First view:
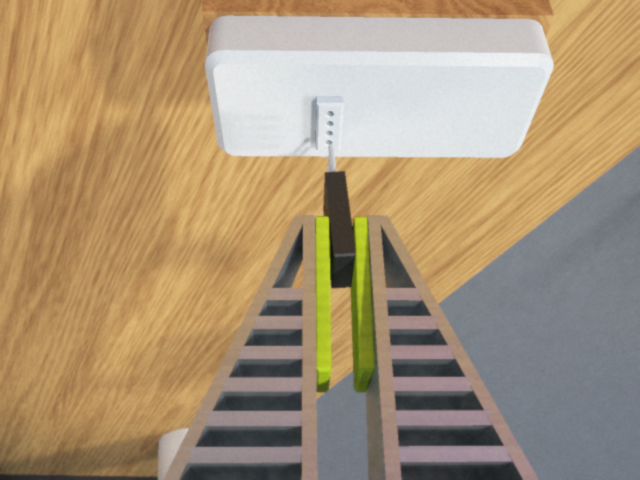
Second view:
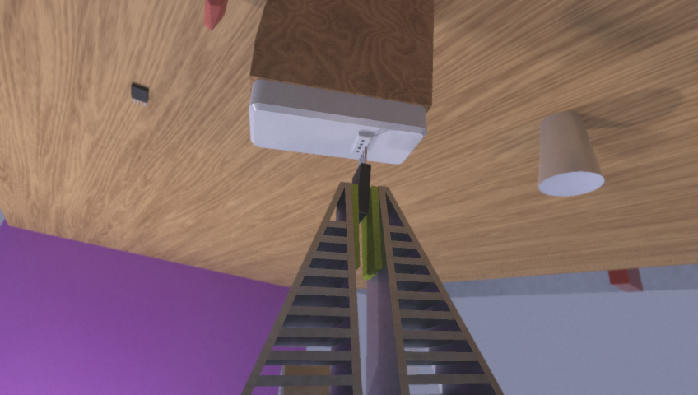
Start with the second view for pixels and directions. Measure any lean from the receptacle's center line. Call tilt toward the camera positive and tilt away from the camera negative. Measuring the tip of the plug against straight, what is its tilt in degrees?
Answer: -2°
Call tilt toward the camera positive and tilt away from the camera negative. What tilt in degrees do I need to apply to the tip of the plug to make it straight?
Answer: +2°
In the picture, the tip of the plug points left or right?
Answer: right
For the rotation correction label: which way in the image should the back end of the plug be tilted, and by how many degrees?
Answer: Right, 4°
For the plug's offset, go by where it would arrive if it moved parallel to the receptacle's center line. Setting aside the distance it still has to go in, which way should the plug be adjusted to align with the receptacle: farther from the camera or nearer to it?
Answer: Farther
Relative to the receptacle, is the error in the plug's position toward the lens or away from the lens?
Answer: Toward the lens
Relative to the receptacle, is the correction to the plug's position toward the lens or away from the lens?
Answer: Away from the lens
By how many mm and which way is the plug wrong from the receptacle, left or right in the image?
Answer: 1 mm right
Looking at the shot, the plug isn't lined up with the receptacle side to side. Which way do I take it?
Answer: Left
